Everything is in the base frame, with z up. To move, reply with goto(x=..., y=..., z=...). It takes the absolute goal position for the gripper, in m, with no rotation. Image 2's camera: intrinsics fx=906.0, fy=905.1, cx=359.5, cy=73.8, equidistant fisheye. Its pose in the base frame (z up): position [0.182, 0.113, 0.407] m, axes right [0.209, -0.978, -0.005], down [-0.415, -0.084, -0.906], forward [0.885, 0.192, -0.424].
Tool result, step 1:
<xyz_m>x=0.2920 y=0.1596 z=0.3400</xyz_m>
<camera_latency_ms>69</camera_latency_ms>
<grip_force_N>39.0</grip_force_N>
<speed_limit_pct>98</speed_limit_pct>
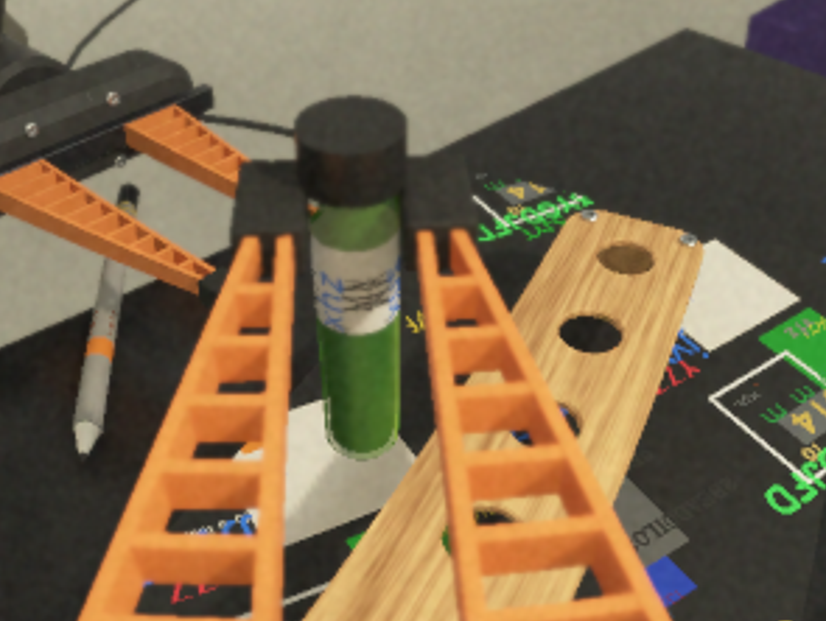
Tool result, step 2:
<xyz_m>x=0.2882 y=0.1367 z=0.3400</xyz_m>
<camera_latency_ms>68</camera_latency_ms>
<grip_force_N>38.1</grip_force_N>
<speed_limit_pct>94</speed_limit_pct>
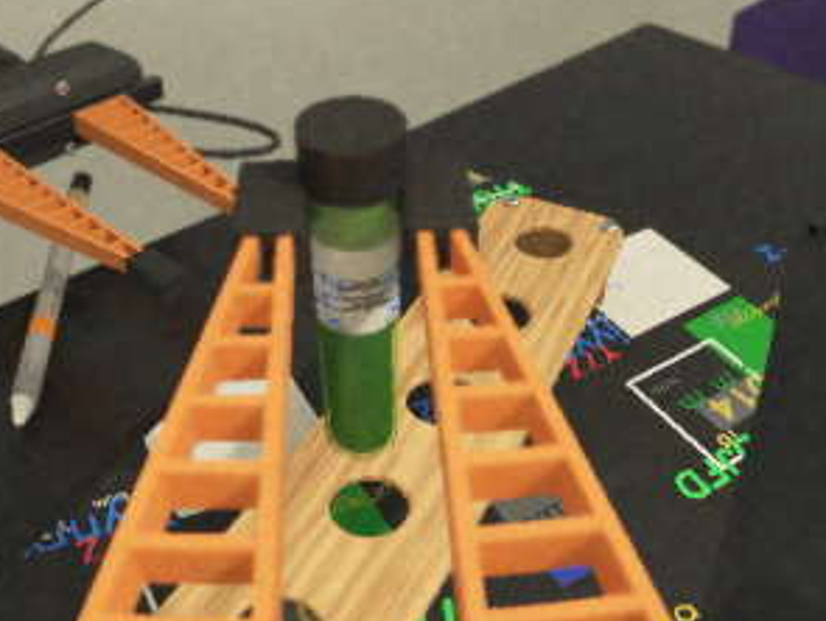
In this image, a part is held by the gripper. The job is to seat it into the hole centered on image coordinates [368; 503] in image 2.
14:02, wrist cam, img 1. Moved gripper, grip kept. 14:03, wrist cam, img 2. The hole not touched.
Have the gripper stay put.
goto(x=0.2882, y=0.1367, z=0.3400)
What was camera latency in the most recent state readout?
68 ms
